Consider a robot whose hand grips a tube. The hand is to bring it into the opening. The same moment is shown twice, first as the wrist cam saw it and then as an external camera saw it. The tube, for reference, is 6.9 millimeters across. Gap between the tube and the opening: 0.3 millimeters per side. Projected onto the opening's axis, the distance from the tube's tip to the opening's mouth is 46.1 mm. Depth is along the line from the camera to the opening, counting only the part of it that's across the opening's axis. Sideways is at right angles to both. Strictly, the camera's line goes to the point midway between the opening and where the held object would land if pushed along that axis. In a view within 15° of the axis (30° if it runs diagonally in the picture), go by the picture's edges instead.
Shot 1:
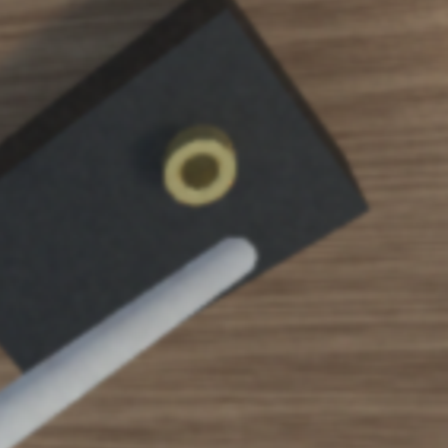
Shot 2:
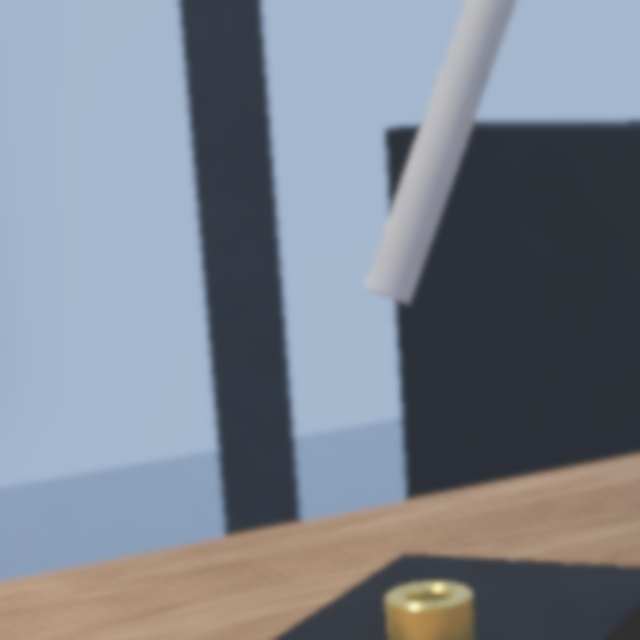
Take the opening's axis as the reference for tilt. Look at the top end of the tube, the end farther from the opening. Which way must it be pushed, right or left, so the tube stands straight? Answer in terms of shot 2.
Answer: Left
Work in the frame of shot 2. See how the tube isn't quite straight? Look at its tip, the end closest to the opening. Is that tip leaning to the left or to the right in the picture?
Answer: Left
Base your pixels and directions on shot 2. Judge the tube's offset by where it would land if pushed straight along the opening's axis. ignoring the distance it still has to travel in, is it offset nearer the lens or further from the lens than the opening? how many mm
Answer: nearer the lens, 1.7 mm
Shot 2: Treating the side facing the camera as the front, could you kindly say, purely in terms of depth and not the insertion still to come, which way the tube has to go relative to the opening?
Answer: Toward the back
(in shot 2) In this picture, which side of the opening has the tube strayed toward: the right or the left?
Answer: It has strayed toward the left.
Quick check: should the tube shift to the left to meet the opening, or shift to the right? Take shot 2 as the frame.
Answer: It should shift to the right.
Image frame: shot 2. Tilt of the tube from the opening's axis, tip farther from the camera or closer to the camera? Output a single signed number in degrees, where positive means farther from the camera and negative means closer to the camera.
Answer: -9
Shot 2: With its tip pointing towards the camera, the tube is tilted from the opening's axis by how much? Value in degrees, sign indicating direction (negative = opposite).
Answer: 9
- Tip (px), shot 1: [234, 257]
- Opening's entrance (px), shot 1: [199, 173]
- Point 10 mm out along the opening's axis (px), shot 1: [201, 189]
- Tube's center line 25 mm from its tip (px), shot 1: [173, 300]
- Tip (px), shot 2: [386, 295]
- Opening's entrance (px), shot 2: [428, 593]
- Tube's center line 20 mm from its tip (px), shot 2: [433, 164]
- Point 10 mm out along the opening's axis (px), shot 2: [425, 530]
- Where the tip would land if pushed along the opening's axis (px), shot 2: [404, 598]
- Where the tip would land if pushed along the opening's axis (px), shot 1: [221, 174]
